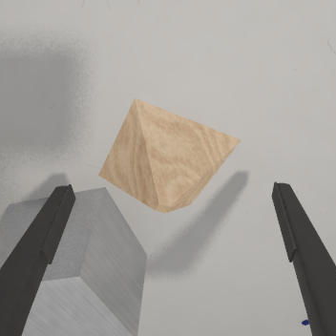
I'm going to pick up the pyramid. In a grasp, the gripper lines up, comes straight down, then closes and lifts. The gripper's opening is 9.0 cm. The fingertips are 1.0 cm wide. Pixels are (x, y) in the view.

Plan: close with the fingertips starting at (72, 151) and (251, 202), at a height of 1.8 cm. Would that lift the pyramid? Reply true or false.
false
